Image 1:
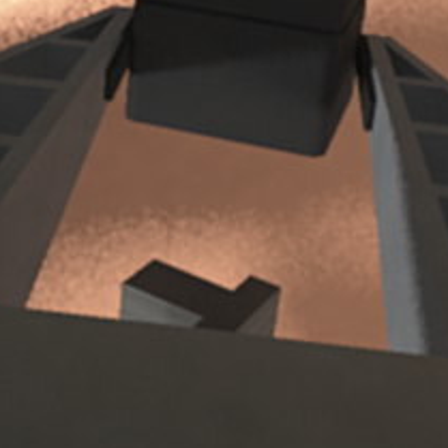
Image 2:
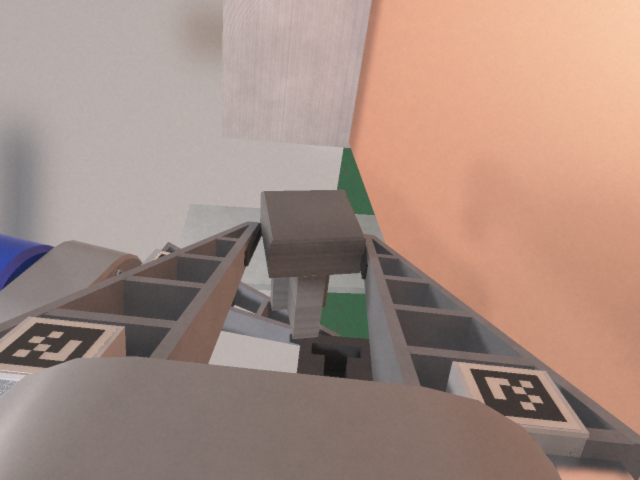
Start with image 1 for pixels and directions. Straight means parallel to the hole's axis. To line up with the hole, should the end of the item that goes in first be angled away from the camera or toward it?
away

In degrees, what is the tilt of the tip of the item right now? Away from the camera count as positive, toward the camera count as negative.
-2°

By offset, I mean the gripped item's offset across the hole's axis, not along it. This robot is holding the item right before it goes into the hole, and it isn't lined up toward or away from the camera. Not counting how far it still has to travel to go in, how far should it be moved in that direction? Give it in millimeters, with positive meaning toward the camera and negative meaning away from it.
-16 mm

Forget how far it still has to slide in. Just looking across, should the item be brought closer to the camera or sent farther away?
farther away

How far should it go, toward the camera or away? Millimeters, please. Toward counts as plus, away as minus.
-16 mm

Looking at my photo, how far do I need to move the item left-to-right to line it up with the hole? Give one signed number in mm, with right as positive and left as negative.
+6 mm
